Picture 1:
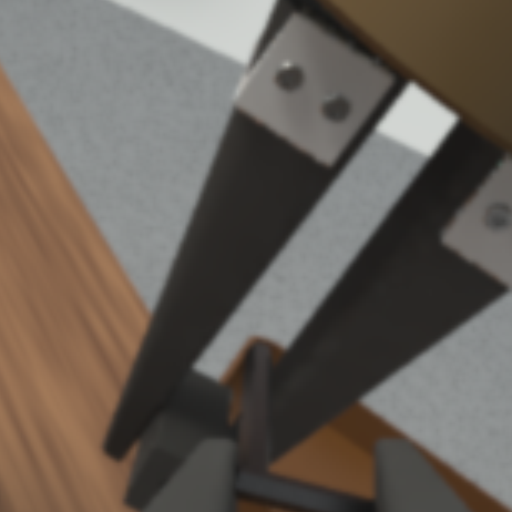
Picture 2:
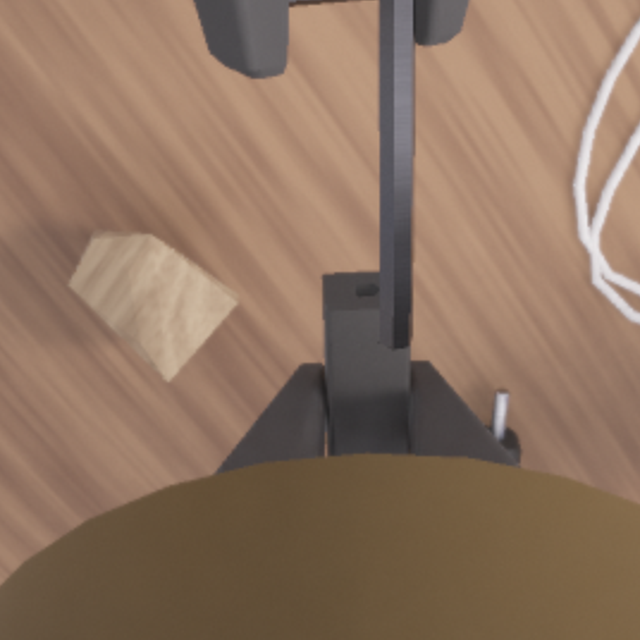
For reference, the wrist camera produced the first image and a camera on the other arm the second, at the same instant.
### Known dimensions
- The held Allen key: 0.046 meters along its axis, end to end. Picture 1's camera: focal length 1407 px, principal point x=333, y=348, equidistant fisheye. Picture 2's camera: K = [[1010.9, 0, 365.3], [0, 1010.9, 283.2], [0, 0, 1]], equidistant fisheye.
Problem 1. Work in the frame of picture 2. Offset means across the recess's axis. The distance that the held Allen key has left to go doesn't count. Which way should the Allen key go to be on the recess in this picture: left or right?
left
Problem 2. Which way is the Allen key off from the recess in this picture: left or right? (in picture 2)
right
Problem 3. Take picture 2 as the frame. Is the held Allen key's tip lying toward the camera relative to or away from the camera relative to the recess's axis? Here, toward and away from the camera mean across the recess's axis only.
toward
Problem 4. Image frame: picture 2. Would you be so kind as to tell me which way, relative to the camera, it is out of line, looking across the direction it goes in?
Toward the camera
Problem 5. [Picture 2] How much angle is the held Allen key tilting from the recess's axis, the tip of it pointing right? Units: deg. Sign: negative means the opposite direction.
0
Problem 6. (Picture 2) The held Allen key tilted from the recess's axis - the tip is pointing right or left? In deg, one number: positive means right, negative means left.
0
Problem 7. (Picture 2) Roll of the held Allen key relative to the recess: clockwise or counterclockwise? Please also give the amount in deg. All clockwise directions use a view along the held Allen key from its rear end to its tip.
Hard to tell from this view: probably between 0° and 32° counterclockwise. I'd look again from closer, or from another side.
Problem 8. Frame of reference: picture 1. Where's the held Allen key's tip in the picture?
x=258, y=354
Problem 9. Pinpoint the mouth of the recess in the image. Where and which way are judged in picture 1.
x=172, y=492
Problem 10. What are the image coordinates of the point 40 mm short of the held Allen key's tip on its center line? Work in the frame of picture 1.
x=253, y=471
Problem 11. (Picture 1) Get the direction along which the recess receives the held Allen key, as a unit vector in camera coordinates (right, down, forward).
[-0.02, -0.36, 0.93]
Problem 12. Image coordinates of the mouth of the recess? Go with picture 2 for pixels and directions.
x=365, y=289
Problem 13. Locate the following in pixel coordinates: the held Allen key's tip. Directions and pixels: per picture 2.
x=396, y=342
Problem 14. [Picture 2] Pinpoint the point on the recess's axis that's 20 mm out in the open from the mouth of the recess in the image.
x=364, y=167
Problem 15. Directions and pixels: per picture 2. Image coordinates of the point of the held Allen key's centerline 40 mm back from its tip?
x=397, y=14
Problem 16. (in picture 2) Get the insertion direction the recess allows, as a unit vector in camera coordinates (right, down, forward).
[0.01, 0.88, 0.48]
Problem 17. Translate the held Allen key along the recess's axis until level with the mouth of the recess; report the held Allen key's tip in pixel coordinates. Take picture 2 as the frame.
x=395, y=408
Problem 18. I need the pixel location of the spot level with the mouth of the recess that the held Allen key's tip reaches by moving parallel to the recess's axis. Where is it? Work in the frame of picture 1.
x=260, y=330
